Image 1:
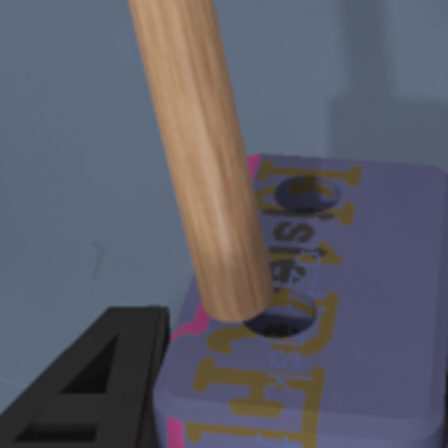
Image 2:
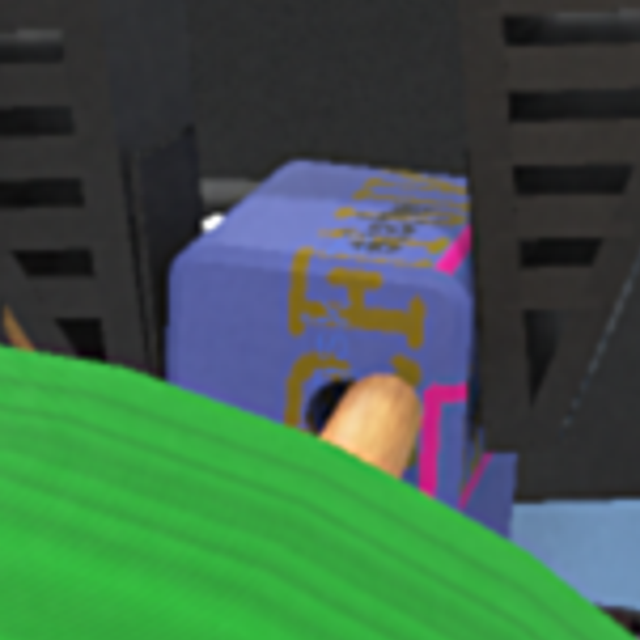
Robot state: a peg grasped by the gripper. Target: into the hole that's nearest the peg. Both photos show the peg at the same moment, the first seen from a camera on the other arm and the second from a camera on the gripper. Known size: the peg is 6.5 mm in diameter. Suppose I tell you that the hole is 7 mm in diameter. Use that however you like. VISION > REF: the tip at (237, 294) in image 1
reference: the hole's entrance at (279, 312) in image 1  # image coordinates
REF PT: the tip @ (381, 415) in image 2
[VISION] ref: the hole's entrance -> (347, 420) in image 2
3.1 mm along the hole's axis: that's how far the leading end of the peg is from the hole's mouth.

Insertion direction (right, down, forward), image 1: [0.01, 0.93, 0.37]
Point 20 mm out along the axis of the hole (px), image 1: (274, 122)
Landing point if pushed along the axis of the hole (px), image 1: (239, 322)

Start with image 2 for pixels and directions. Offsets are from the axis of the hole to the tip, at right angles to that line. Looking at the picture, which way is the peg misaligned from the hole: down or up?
Up

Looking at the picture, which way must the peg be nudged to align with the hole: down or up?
Down

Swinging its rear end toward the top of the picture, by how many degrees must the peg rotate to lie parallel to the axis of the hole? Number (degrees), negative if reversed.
-7

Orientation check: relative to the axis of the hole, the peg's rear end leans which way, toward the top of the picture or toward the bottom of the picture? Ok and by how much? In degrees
Up, 7°
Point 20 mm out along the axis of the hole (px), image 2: (287, 501)
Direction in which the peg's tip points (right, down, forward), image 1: [0.14, 0.87, 0.47]
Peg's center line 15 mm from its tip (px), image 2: (363, 452)
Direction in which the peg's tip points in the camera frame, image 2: [0.02, -0.25, 0.97]
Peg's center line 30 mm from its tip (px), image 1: (174, 17)
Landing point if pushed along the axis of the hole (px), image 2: (389, 403)

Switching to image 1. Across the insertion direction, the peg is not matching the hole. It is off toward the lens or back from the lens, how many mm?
Toward the lens, 1 mm.

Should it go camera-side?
No.

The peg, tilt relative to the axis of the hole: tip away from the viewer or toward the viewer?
Away

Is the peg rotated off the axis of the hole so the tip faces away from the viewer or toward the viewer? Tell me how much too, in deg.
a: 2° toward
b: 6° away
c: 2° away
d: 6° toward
b
